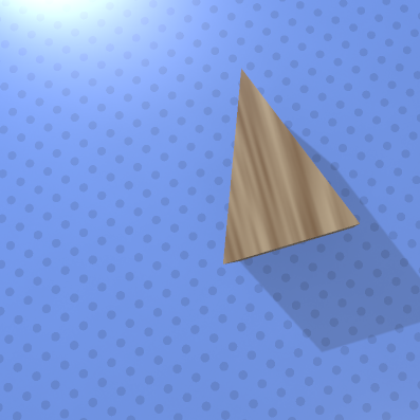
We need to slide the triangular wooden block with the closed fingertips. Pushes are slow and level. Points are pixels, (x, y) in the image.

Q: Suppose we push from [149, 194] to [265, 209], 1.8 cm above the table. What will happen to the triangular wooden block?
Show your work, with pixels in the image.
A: In the image, it goes mostly right.
The center of mass is at [278, 189].
The push's line passes below the center of mass.
Pushing right, below the center of mass, turns it counterclockwise.
Answer: It slides, and turns counterclockwise by about 35° (seen from above).
